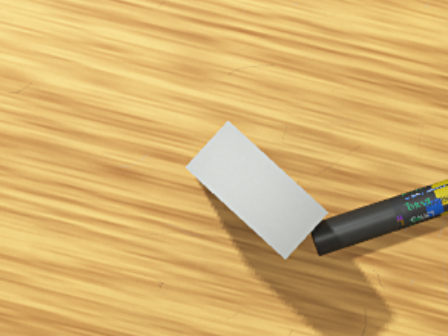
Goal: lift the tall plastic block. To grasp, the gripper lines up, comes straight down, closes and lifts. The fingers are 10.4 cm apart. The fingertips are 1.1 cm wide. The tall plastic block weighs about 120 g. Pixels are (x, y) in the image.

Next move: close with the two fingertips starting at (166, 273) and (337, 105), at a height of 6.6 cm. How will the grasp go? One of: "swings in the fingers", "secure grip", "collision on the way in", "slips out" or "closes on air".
secure grip
